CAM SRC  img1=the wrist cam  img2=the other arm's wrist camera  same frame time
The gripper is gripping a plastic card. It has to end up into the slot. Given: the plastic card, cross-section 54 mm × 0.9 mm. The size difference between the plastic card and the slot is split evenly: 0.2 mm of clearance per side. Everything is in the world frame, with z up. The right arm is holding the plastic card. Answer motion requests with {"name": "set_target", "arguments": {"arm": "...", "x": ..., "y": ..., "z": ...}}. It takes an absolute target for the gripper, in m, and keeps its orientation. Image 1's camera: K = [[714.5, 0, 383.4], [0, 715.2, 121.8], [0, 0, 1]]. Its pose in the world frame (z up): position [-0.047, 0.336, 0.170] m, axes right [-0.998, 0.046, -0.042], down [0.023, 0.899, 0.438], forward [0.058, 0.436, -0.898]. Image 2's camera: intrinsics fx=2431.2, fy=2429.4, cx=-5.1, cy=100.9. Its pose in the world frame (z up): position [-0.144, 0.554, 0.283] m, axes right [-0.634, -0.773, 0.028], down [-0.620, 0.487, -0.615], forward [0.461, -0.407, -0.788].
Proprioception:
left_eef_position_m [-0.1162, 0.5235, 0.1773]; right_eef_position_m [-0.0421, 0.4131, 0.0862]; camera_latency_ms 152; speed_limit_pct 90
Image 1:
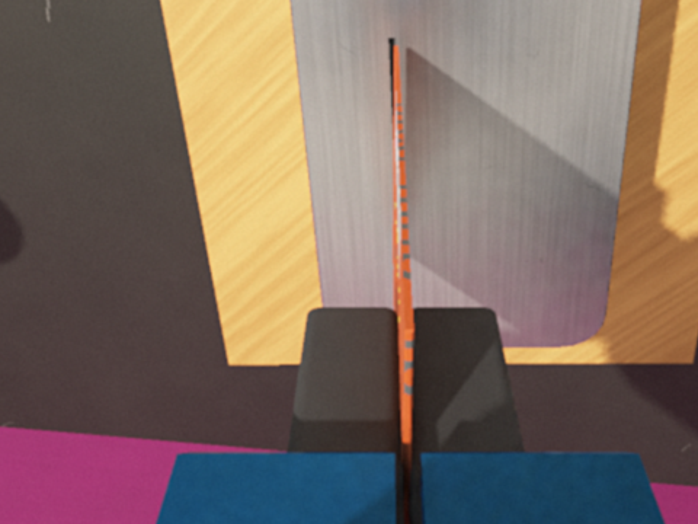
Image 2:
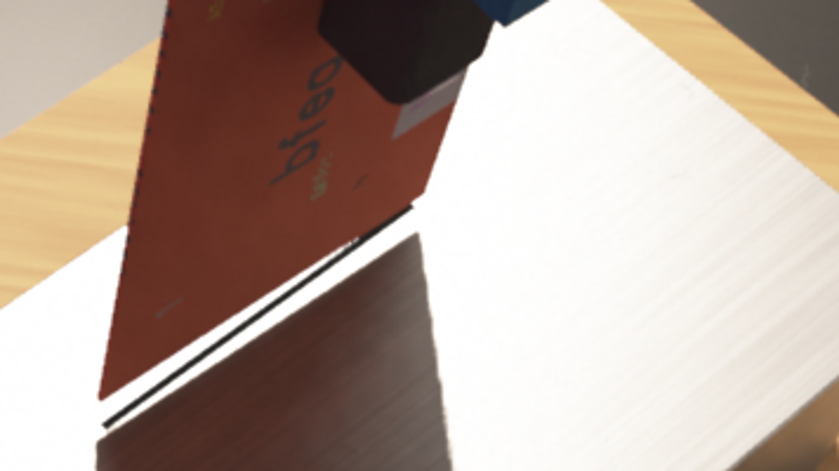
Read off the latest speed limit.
90%
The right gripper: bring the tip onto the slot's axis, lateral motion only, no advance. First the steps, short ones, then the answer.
Now at [-0.0421, 0.4131, 0.0862]
Move by [-0.0001, -0.0001, 0.0000]
x: -0.0421 - 0.0001 = -0.0422
y: 0.4131 - 0.0001 = 0.4130
z: 0.0862 + 0.0000 = 0.0862
Answer: {"name": "set_target", "arguments": {"arm": "right", "x": -0.0422, "y": 0.4130, "z": 0.0862}}
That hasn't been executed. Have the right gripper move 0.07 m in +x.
{"name": "set_target", "arguments": {"arm": "right", "x": 0.0279, "y": 0.4131, "z": 0.0862}}
